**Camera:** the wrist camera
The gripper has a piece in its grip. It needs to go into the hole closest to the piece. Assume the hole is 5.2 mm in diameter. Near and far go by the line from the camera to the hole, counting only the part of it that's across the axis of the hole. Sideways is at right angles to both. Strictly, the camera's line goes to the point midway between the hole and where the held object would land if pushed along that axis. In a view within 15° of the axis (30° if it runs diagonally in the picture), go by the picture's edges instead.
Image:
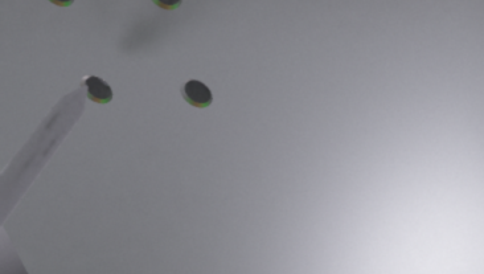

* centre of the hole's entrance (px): (96, 89)
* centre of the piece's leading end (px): (86, 86)

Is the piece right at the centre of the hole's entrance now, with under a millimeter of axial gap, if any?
no
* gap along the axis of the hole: 6.9 mm
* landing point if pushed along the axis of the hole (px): (104, 68)
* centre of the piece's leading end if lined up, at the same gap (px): (78, 107)

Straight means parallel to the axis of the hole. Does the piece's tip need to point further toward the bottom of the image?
Yes

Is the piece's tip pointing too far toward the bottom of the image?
No

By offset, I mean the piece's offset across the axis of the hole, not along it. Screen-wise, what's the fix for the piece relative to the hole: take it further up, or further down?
Take it further down on the screen.

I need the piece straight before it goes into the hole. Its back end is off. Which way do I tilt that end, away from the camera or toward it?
Away from the camera.

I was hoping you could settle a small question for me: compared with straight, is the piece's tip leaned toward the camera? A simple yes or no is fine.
No

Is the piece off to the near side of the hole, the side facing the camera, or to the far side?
near
